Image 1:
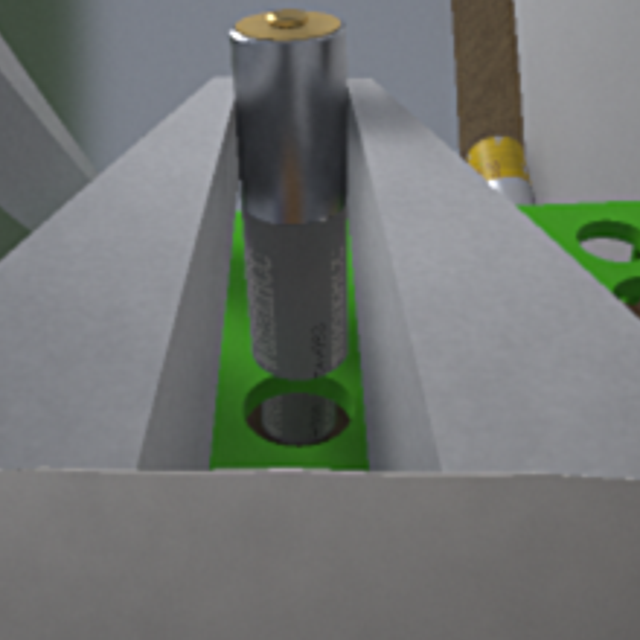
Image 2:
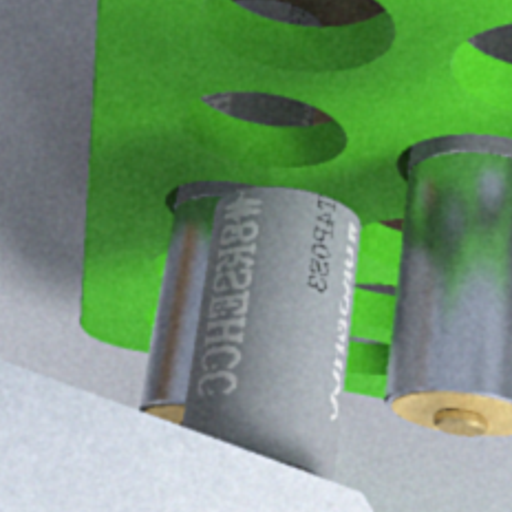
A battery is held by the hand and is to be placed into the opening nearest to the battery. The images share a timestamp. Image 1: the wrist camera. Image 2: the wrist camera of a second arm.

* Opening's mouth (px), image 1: (298, 407)
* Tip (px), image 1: (300, 350)
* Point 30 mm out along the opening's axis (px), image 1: (297, 242)
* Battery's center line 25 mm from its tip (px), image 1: (294, 205)
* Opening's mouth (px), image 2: (263, 131)
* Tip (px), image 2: (288, 215)
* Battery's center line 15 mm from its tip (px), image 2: (269, 360)
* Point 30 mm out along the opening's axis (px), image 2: (217, 420)
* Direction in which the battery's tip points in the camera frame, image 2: [0.17, -0.88, 0.45]
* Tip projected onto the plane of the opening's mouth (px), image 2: (299, 139)
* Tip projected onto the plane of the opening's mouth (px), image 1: (300, 391)
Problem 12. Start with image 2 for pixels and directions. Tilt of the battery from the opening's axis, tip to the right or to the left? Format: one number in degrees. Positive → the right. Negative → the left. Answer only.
-1
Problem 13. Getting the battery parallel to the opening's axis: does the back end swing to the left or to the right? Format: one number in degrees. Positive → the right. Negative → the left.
-1
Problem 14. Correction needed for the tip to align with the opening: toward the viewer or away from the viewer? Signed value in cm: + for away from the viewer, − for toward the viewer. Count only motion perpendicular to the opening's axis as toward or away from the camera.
-0.1
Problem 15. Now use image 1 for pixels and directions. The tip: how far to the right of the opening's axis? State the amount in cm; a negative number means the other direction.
0.0
